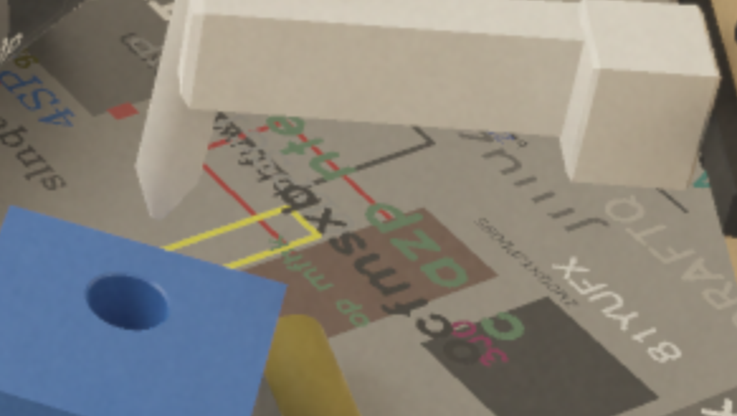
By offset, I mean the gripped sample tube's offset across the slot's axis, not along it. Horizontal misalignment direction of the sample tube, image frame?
right
